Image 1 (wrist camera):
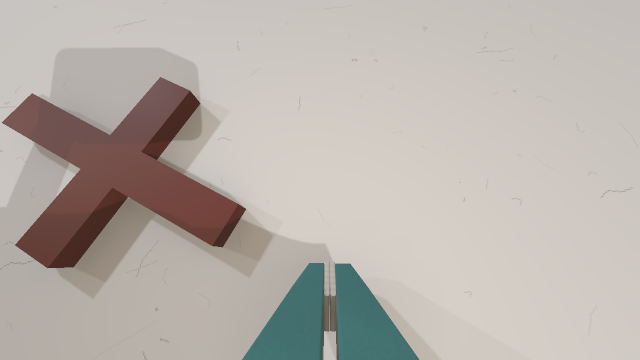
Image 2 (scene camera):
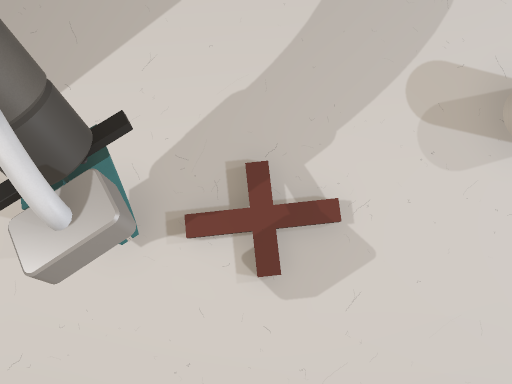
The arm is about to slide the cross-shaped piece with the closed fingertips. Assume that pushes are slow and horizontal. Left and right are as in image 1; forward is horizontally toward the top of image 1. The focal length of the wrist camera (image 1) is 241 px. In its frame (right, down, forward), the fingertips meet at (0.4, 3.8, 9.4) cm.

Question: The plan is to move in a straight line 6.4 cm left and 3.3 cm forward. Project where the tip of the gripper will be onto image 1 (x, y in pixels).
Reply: (182, 197)

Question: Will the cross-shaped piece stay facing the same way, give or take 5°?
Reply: Yes
